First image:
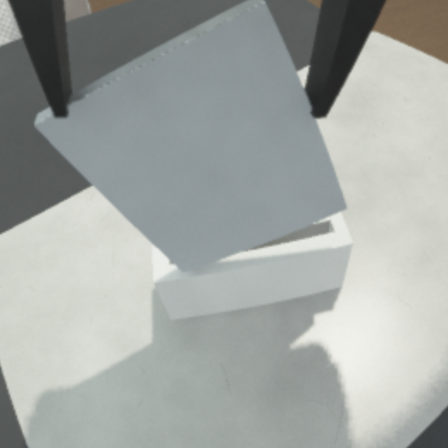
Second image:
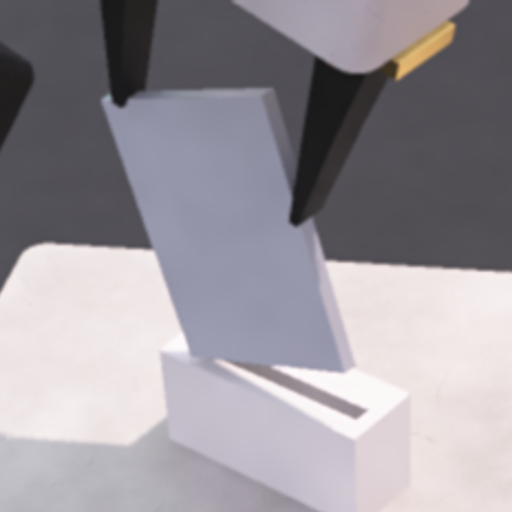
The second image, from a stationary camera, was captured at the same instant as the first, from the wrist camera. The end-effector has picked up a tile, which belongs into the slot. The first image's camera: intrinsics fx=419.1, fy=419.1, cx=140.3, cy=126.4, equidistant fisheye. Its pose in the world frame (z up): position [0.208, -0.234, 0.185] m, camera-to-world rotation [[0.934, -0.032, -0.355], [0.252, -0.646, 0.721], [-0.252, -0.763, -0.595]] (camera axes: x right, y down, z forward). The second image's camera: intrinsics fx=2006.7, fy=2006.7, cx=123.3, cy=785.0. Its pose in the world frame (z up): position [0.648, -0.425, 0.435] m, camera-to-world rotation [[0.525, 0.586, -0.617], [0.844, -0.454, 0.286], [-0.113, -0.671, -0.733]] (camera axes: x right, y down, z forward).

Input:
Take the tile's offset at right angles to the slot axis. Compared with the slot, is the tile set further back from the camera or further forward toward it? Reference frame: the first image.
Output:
Further forward

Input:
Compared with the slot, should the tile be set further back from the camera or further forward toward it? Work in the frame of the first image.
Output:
Further back

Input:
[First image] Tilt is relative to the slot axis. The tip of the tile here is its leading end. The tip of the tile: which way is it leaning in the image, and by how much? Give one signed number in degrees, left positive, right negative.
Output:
-17.0°

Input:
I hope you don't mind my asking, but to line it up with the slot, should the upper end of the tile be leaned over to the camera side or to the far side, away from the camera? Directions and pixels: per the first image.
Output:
Far side
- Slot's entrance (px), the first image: (252, 243)
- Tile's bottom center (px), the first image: (262, 238)
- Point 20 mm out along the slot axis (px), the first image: (249, 213)
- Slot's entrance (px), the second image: (277, 376)
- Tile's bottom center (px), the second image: (270, 361)
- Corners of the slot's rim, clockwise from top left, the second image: (190, 345), (203, 336), (369, 409), (356, 419)
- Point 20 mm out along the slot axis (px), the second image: (274, 325)
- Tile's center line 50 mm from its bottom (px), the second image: (223, 217)
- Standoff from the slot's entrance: 11.4 mm
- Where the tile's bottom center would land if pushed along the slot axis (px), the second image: (272, 390)
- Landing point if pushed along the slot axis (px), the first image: (263, 254)
